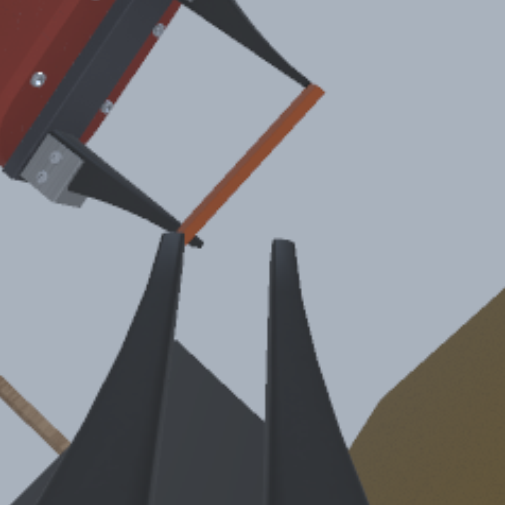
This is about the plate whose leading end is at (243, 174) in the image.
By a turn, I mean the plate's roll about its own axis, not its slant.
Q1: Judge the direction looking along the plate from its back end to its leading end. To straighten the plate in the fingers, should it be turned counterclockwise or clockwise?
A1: Clockwise
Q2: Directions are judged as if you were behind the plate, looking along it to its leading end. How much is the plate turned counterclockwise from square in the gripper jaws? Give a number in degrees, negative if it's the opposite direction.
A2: 8.0
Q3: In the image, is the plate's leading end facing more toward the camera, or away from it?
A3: Toward
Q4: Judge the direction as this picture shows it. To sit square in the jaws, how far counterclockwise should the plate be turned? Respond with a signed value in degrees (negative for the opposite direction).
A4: 8.0
